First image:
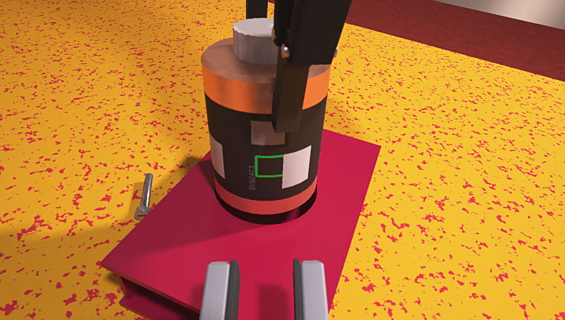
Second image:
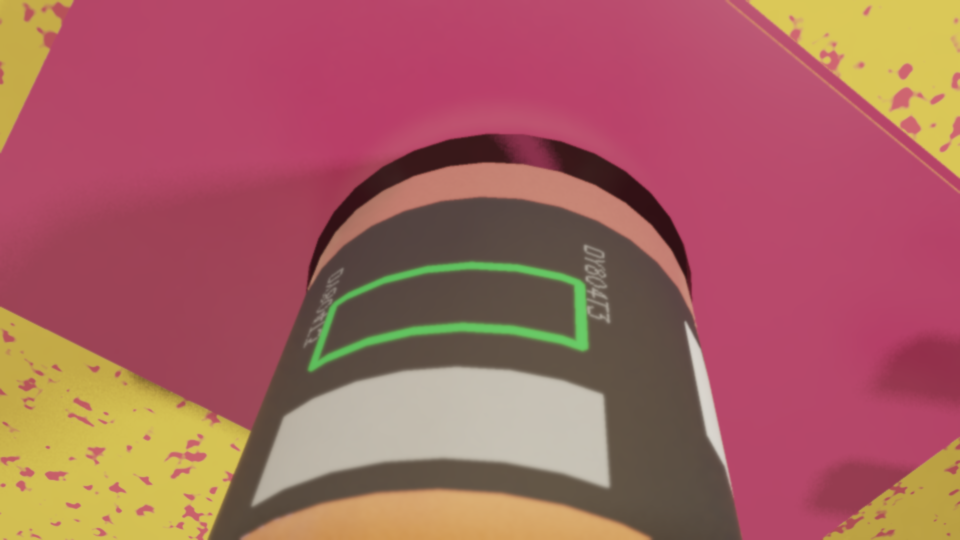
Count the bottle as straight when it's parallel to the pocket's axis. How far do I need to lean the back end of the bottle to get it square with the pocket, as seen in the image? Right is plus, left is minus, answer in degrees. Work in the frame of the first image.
3°
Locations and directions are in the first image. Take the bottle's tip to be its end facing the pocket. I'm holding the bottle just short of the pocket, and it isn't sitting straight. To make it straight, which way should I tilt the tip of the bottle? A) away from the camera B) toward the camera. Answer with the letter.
A
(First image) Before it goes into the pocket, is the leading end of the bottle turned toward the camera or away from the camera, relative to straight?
toward
